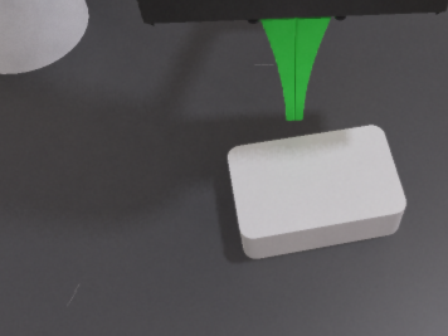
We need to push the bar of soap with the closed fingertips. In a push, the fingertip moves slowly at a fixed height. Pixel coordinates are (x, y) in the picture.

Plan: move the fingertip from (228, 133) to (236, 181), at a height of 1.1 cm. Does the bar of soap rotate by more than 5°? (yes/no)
yes
